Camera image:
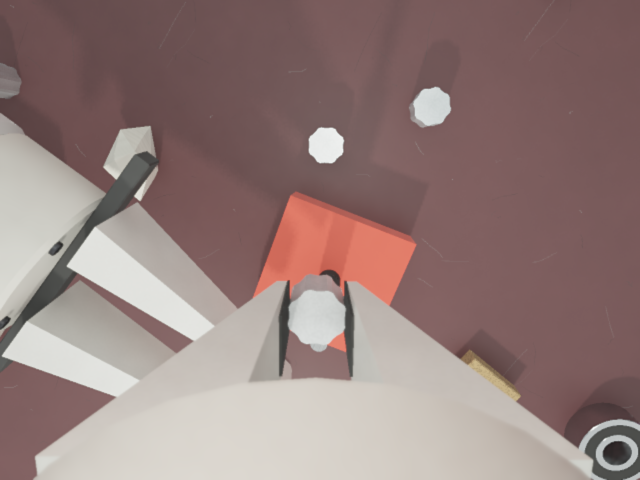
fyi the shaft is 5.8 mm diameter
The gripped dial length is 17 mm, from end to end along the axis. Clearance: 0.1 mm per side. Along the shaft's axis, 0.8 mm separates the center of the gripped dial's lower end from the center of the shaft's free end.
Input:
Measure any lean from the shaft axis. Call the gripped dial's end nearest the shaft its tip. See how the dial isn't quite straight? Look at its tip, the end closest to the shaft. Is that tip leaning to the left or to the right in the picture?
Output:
Left

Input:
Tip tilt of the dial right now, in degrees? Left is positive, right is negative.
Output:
+5°

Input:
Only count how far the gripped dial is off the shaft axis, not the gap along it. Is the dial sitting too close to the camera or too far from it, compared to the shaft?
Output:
Too close

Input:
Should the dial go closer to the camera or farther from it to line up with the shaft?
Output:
Farther
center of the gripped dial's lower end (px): (316, 298)
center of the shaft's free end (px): (318, 343)
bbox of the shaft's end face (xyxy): [310, 335, 327, 351]
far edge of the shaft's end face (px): (317, 351)
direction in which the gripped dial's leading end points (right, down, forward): [-0.01, -0.20, 0.98]
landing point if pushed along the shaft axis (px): (316, 297)
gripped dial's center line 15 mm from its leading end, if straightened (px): (312, 315)
